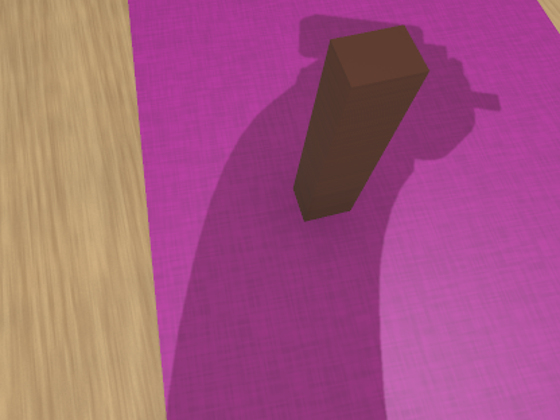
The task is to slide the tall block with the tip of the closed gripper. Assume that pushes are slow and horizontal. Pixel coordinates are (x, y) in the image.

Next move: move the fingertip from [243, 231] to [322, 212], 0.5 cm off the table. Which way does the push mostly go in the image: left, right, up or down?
right

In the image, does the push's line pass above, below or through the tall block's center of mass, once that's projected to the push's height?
Below it

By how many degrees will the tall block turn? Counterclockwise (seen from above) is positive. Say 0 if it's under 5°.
40
